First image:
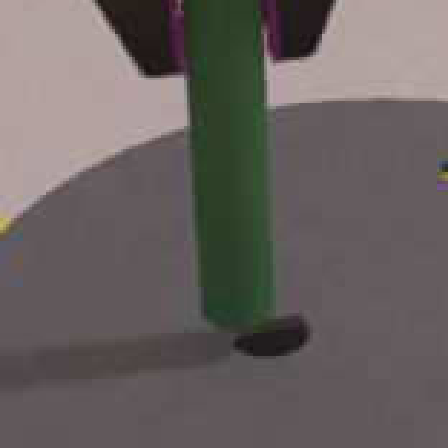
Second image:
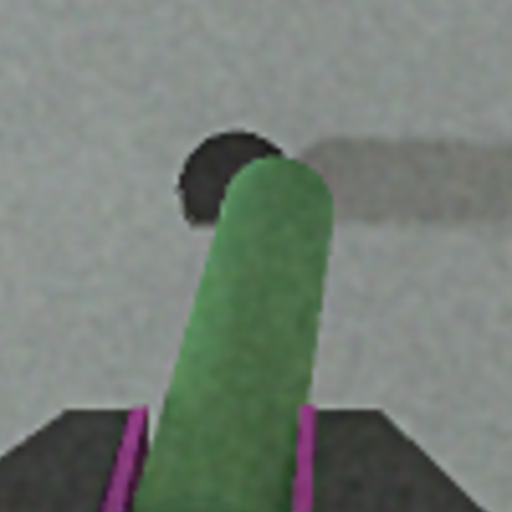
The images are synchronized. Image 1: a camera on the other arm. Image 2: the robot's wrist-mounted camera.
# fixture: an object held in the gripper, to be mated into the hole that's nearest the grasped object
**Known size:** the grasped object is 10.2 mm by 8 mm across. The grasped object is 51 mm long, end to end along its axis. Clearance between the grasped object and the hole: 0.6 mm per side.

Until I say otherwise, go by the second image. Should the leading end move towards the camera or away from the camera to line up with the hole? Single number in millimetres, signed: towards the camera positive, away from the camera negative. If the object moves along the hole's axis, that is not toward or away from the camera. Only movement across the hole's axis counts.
-0.7

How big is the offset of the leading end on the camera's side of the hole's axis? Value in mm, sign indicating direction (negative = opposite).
+0.7

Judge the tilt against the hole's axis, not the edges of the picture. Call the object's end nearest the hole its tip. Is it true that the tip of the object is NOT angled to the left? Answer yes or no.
yes

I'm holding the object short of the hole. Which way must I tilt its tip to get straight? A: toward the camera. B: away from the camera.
B

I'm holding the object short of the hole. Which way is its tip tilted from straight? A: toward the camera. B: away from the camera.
A

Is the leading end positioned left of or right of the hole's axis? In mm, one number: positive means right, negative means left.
+4.1
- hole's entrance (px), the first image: (270, 333)
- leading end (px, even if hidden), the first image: (238, 312)
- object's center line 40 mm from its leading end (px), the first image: (223, 36)
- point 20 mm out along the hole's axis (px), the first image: (258, 211)
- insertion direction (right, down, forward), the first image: [0.05, 0.77, 0.63]
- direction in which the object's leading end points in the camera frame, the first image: [0.01, 0.82, 0.58]
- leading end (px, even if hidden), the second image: (279, 207)
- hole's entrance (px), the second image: (237, 191)
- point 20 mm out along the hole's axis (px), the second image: (221, 280)
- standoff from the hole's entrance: 4.3 mm
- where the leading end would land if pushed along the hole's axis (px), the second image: (281, 190)
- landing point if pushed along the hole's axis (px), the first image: (241, 337)

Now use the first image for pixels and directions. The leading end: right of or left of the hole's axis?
left

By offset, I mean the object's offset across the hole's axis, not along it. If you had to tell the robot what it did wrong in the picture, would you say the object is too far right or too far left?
I'd say it's too far left.

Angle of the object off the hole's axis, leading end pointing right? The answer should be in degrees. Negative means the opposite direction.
-3
